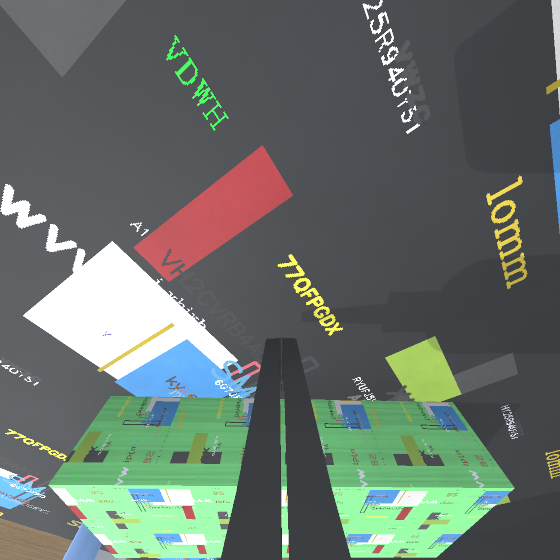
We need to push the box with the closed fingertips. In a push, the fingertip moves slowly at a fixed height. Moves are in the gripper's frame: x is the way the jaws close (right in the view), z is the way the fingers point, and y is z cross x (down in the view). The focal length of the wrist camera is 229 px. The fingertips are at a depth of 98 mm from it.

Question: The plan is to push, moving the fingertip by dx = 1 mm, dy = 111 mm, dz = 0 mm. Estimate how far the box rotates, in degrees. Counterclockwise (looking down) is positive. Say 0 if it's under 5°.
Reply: 0
